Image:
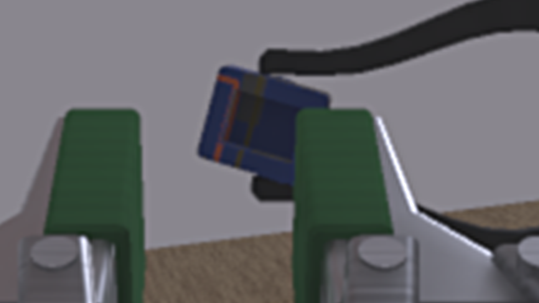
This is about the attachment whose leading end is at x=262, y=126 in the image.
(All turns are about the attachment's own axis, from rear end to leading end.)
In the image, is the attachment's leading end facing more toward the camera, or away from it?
toward

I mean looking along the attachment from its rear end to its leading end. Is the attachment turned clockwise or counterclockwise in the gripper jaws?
counterclockwise
